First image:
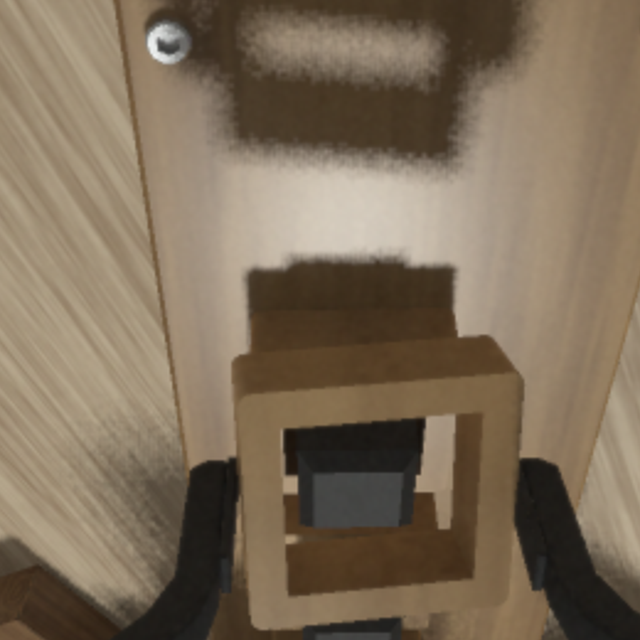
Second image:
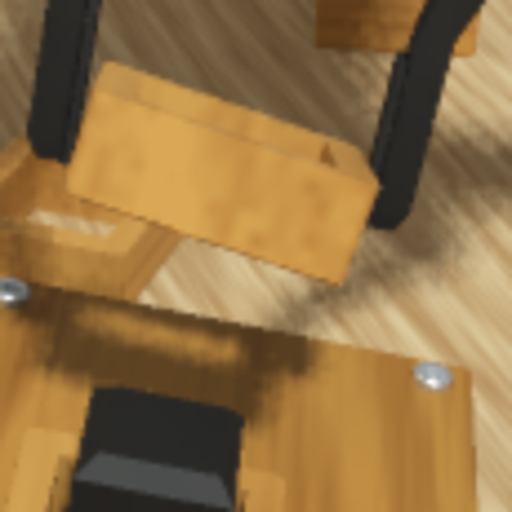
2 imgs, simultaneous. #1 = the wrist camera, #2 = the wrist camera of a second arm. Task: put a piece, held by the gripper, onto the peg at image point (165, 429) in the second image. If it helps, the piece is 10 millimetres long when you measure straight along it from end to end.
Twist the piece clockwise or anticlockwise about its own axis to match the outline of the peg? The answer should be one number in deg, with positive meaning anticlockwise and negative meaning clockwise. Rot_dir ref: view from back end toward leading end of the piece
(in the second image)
1
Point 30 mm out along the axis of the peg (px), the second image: (227, 136)
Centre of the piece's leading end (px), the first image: (364, 460)
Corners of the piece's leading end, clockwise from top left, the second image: (78, 152), (325, 236), (343, 289), (60, 194)
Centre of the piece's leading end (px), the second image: (203, 216)
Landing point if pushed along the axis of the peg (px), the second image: (183, 312)
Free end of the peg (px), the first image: (357, 500)
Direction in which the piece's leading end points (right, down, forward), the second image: [-0.31, 0.86, 0.40]

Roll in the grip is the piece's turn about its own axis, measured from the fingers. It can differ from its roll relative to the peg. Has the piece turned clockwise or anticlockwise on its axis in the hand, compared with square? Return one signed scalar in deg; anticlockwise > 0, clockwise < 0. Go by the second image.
1

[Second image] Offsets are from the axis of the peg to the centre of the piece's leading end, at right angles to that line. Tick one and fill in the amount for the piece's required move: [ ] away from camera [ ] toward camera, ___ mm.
Toward camera, 20.7 mm

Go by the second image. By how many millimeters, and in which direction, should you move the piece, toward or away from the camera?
20.7 mm toward the camera

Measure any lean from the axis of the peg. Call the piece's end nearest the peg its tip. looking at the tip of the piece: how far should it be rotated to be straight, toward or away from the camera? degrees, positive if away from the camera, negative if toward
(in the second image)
+20°

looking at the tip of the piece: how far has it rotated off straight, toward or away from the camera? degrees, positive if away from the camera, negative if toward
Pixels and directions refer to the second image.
-20°
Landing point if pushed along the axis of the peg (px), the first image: (360, 386)
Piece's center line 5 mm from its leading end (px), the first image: (373, 484)
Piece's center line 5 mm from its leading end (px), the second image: (220, 166)

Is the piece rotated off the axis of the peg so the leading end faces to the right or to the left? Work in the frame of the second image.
Left

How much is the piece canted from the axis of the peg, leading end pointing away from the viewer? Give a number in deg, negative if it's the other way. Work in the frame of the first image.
19
